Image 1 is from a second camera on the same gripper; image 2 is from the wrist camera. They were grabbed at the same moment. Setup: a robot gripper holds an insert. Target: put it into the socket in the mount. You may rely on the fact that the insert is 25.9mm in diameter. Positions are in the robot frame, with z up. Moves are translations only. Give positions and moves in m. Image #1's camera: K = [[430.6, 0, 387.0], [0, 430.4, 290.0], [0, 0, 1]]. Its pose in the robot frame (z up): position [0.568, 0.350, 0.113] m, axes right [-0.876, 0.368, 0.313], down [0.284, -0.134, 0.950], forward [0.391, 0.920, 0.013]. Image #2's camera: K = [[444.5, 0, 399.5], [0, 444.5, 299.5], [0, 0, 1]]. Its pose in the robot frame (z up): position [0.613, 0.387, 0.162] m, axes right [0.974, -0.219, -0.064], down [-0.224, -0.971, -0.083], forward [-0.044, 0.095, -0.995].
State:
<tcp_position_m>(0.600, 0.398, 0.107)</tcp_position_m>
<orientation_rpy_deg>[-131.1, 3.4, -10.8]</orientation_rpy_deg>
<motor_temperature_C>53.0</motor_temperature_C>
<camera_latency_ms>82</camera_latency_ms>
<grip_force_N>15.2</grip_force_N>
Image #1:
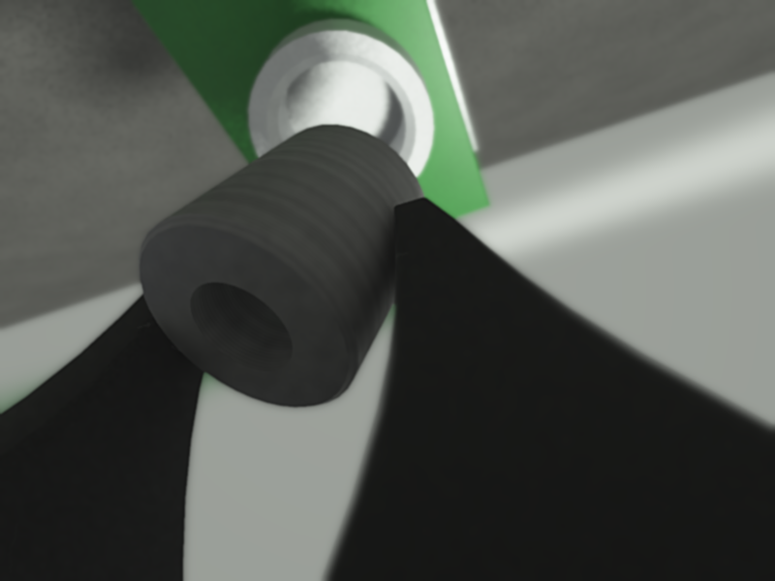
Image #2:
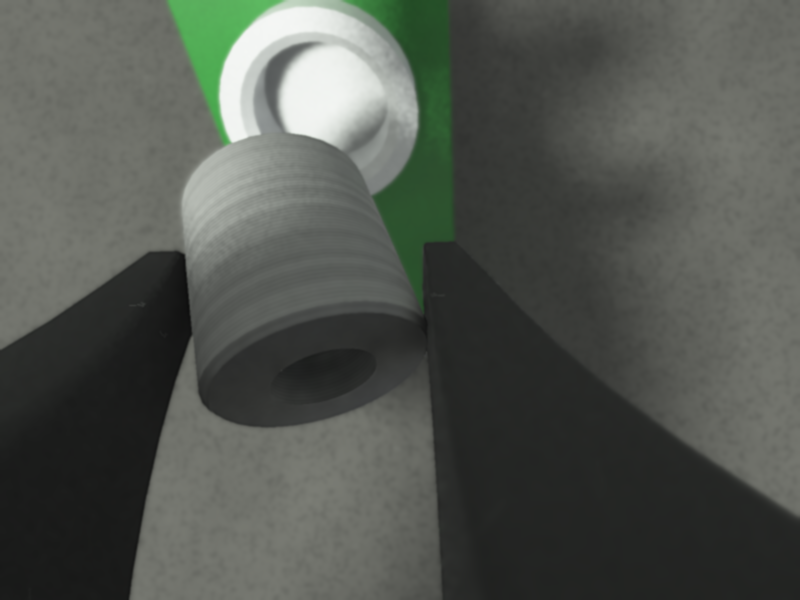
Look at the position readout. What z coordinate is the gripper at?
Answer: 0.107 m
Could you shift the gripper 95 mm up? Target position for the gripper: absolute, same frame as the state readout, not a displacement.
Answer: (0.600, 0.398, 0.202)
